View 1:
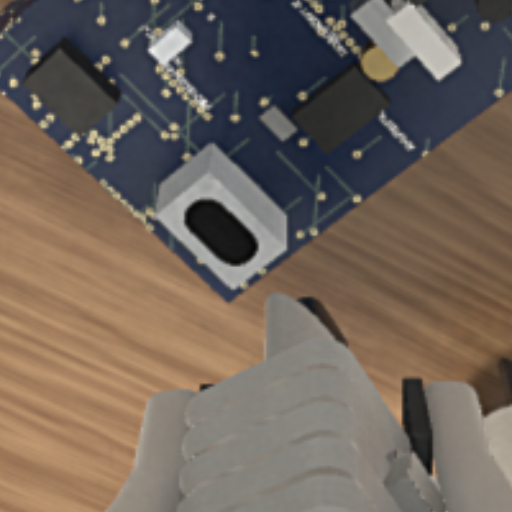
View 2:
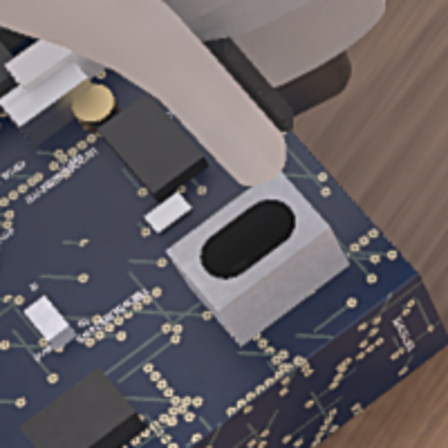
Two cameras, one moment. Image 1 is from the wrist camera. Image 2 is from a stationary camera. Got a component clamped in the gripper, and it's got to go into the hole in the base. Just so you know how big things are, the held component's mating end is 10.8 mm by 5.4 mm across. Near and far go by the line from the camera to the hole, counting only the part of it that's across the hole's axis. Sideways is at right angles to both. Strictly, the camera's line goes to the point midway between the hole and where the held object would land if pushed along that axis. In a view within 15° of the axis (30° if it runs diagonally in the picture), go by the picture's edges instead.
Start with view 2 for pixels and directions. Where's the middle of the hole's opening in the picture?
(247, 239)

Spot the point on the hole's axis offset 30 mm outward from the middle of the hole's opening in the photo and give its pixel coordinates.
(164, 97)

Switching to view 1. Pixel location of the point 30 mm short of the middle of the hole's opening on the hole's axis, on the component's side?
(211, 363)

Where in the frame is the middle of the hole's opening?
(221, 232)

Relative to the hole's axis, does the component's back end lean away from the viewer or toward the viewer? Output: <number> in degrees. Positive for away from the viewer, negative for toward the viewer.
0.0

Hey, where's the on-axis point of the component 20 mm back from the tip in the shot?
(320, 421)

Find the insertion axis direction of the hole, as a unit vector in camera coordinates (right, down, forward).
[-0.02, -0.59, 0.81]

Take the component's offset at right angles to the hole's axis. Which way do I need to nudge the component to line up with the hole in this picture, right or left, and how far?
Left, 12.3 mm

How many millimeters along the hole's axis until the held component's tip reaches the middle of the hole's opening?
10.2 mm

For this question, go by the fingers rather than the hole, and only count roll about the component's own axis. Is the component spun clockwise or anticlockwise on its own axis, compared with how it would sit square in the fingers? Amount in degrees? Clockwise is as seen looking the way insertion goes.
28.0° anticlockwise

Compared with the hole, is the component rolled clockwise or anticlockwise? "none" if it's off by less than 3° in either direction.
Clockwise

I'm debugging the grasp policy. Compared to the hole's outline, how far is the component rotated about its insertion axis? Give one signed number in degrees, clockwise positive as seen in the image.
11.2°

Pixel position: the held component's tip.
(316, 326)

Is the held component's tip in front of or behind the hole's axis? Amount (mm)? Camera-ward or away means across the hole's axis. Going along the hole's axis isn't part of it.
7.6 mm behind

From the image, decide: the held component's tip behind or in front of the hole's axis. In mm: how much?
7.6 mm behind

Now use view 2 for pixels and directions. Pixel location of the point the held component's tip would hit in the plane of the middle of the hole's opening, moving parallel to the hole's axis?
(329, 137)

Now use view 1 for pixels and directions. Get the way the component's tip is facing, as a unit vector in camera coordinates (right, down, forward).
[-0.02, -0.59, 0.81]

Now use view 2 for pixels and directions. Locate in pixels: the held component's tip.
(306, 89)

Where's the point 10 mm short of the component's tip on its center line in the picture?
(281, 39)

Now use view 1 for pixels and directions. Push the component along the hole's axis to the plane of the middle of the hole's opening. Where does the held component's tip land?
(314, 284)
